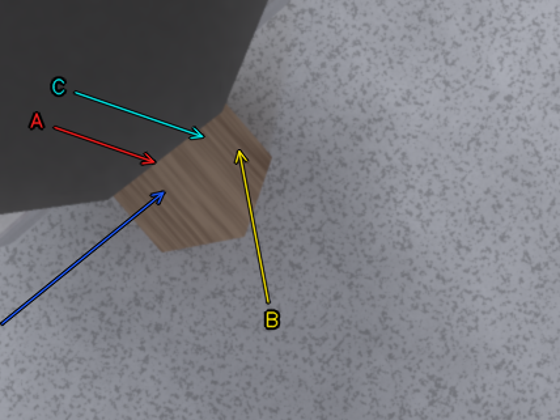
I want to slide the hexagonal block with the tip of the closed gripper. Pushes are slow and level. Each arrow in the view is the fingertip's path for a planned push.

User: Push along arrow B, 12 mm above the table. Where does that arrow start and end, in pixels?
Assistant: From [268, 302] to [239, 151]

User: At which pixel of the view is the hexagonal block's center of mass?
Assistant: [189, 173]

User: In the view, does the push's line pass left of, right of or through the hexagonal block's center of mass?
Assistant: Right of it

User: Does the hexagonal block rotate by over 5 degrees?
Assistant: Yes
